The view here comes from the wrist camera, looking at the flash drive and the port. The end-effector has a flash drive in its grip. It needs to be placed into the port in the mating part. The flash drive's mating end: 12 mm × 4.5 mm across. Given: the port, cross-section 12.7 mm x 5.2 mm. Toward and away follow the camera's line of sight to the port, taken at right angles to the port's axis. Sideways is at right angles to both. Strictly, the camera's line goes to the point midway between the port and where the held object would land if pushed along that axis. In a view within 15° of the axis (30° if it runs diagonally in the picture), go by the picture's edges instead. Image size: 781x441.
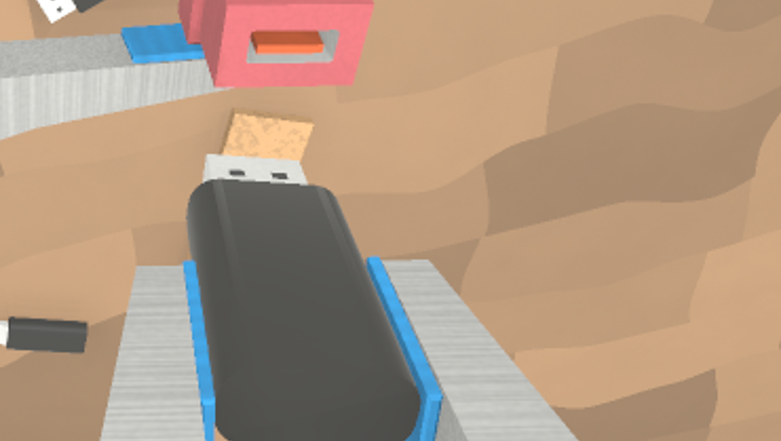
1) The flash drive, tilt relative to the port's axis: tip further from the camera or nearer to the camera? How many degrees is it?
further, 17°
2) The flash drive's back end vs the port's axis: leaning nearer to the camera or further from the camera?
nearer
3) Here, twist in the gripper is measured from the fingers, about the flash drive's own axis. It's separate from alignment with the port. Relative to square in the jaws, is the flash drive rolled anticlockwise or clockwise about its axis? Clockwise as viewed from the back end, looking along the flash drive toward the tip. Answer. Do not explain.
clockwise
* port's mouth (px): (292, 46)
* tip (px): (250, 172)
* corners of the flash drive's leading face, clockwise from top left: (206, 153), (299, 159), (293, 192), (201, 185)
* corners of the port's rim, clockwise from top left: (251, 31), (340, 29), (332, 62), (245, 63)
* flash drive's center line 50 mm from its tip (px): (314, 401)
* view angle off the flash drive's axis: 25°
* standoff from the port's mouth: 21.3 mm
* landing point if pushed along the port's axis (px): (220, 77)
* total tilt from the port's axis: 17°
